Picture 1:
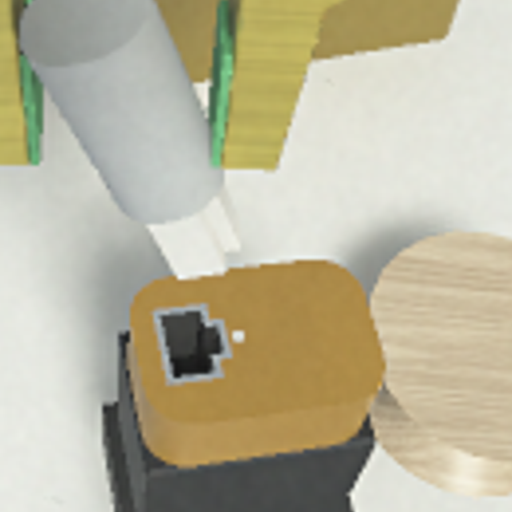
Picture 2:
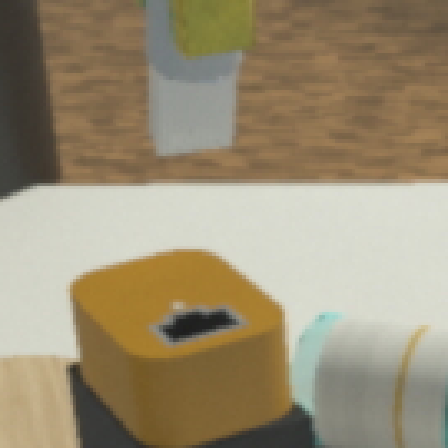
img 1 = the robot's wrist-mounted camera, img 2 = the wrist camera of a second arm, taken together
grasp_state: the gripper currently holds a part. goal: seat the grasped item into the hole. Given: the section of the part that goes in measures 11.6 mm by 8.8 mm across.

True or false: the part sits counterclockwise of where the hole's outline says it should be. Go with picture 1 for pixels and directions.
False.

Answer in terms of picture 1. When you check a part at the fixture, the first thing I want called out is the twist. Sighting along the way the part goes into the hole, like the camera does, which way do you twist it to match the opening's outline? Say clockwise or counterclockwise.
counterclockwise

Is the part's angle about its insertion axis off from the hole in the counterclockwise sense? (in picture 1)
No.

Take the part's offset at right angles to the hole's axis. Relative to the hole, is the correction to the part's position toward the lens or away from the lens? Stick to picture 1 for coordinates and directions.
Away from the lens

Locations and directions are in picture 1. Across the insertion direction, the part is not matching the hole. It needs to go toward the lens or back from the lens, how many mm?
Back from the lens, 2 mm.

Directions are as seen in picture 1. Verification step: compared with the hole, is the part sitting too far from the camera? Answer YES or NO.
NO

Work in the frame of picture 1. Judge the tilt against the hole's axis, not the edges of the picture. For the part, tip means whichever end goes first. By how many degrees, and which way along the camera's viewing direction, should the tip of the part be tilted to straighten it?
6° toward the camera

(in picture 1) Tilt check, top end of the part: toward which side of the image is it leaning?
Left
